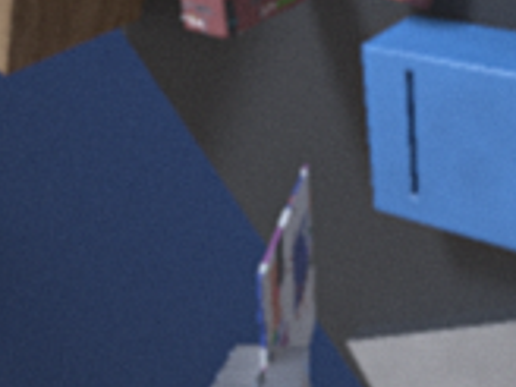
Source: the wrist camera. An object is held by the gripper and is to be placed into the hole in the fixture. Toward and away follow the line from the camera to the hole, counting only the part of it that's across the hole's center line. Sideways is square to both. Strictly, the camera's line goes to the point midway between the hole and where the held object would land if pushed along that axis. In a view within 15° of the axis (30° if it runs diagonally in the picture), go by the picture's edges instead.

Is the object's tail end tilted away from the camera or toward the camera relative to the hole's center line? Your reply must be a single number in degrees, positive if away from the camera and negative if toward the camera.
-32

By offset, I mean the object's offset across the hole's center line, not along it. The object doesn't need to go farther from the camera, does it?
Yes, it does.

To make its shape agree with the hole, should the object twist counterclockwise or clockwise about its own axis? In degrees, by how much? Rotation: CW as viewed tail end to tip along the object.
Clockwise, 1°
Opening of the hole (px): (412, 137)
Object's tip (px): (310, 245)
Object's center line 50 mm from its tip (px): (288, 315)
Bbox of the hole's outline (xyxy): [405, 70, 418, 198]
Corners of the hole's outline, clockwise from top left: (405, 70), (412, 71), (418, 198), (411, 196)
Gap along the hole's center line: 78.5 mm
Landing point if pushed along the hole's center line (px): (430, 142)
